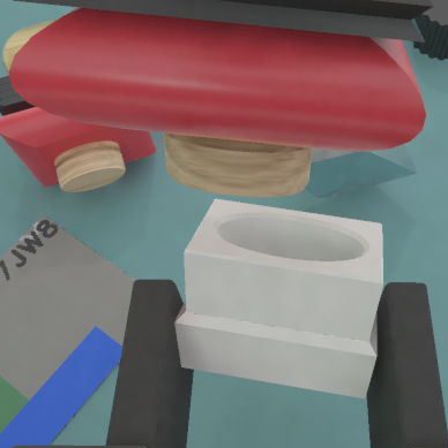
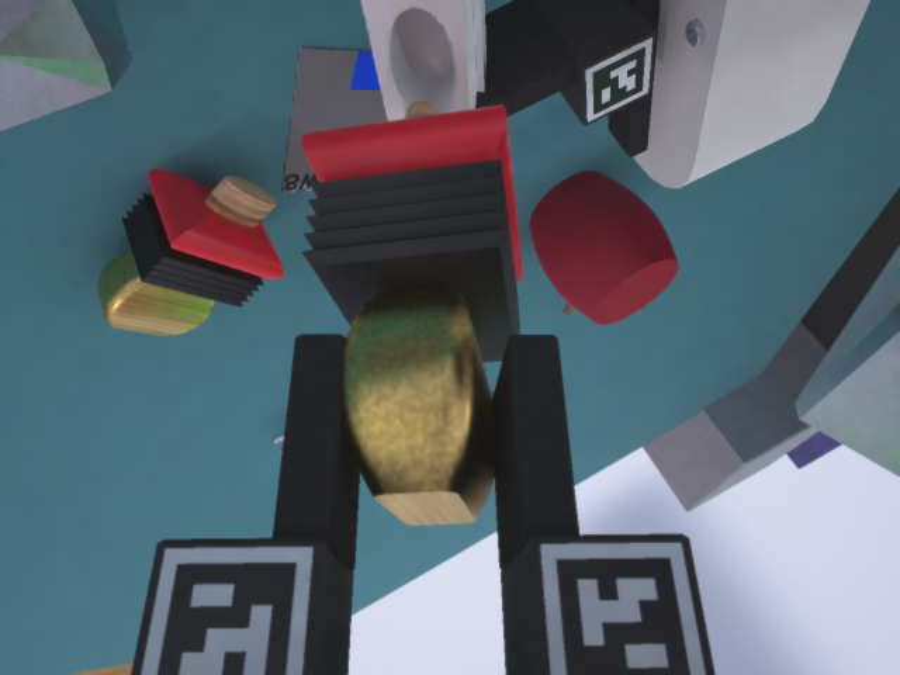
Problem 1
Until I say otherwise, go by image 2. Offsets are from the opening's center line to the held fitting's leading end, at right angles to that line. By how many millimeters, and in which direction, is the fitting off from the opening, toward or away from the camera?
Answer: 7.9 mm away from the camera
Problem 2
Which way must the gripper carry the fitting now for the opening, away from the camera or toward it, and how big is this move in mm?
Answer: Toward the camera, 7.9 mm.
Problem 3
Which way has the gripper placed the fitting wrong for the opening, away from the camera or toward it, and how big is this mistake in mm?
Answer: Away from the camera, 7.9 mm.
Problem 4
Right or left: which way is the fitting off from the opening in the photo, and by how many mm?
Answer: Right, 2.8 mm
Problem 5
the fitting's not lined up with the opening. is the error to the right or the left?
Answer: to the right
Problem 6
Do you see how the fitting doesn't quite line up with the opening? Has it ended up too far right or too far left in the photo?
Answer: It's ended up too far right.
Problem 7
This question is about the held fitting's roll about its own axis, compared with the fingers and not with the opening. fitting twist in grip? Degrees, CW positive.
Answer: -11°
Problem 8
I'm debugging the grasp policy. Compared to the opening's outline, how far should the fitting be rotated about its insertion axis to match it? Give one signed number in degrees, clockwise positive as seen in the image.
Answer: 5°
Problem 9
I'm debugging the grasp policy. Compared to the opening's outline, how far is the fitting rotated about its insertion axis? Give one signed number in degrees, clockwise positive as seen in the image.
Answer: -5°
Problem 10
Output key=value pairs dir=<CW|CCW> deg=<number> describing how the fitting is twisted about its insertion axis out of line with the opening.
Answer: dir=CCW deg=5
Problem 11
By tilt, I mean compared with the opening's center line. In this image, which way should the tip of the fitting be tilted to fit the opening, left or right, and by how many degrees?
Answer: Right, 5 degrees
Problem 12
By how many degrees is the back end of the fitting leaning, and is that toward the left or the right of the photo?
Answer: 5°, toward the right.
